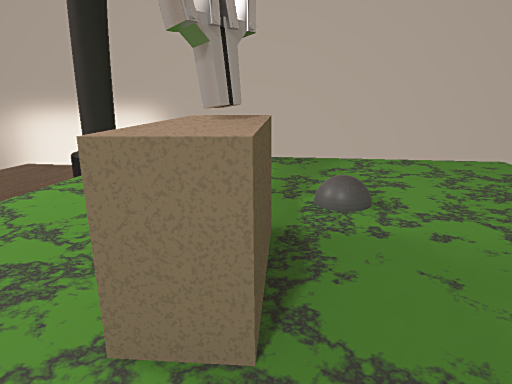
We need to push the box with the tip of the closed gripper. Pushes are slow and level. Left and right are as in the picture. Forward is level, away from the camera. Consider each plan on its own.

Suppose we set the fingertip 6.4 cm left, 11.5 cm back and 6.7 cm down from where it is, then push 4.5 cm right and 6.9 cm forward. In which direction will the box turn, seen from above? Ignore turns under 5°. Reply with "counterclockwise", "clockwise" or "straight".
counterclockwise

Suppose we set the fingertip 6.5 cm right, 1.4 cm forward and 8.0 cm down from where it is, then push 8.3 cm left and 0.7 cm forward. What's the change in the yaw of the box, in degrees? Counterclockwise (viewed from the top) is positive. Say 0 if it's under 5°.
48

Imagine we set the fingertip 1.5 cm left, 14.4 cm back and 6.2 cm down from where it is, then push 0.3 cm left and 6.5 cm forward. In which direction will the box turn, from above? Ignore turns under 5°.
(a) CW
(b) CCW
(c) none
c

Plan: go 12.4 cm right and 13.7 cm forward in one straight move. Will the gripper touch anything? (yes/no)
no

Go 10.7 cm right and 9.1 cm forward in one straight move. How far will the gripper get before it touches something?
All the way

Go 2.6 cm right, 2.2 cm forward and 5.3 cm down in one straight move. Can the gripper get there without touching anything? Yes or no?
No

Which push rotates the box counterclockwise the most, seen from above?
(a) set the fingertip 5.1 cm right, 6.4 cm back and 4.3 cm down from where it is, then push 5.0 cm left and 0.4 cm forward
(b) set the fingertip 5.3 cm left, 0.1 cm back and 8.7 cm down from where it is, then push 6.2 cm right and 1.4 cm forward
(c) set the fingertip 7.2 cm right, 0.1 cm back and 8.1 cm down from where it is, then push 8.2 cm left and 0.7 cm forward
(c)
